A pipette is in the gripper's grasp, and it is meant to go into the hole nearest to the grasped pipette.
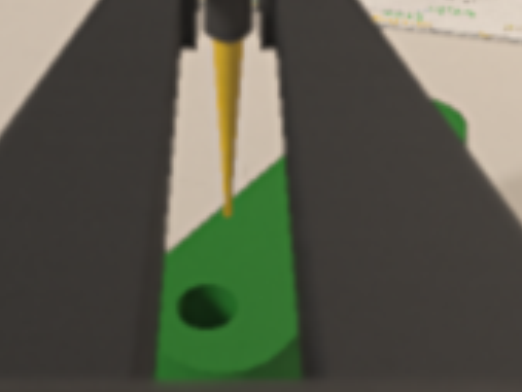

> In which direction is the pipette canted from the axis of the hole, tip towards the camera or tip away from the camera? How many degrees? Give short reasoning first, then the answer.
If it were straight, the pipette would be seen about 56° from end-on
It's seen about 47° from end-on
Its rear end leans 56 - 47 = 9° towards the camera, so its tip points away from the camera
Final answer: 9° away
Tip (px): (227, 214)
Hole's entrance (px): (206, 306)
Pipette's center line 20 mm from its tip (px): (228, 106)
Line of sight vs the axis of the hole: 51°
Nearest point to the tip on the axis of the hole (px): (206, 214)
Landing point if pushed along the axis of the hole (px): (227, 306)
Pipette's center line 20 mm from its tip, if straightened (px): (227, 95)
